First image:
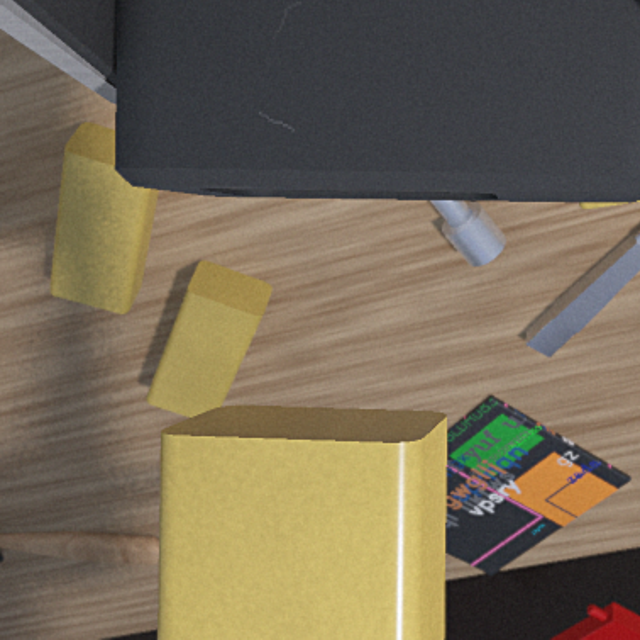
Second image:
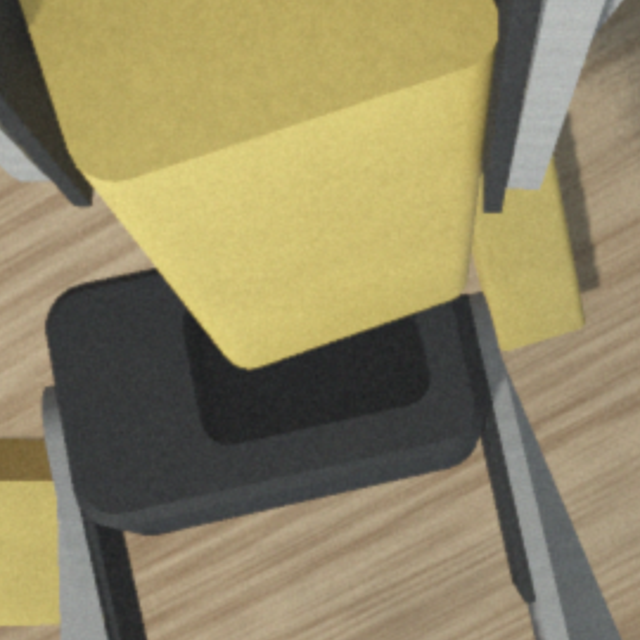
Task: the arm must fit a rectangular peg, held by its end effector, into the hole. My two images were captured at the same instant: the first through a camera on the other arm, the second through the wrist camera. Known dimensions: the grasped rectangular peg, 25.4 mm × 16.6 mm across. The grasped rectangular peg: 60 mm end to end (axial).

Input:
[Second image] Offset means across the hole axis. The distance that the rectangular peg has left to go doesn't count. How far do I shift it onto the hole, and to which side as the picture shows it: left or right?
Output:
4 mm to the left
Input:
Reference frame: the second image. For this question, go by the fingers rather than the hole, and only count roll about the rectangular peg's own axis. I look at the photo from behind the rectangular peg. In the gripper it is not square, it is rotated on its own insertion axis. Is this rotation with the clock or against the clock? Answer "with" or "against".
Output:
against
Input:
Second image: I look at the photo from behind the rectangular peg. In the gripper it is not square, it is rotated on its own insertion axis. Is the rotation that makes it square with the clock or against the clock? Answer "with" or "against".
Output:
with
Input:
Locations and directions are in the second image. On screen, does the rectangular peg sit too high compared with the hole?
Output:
Yes
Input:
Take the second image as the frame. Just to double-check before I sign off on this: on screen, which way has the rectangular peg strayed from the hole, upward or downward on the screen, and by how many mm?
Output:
Upward, 5 mm
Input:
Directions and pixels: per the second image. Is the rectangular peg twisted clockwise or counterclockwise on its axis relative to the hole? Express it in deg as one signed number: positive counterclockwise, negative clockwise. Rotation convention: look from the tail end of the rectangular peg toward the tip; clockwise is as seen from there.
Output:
+7.0
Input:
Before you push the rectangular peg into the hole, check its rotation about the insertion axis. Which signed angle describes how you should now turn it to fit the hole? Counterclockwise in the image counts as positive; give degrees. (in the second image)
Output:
-7.0°
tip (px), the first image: (311, 422)
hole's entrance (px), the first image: (358, 194)
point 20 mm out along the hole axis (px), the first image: (355, 403)
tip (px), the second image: (328, 256)
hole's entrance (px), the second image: (306, 350)
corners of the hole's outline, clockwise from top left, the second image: (176, 301), (402, 252), (436, 399), (206, 451)
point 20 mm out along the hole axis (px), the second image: (289, 313)
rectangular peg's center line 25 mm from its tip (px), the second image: (306, 179)
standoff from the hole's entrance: 23 mm
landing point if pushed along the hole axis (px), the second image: (341, 305)
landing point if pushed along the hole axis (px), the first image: (314, 195)
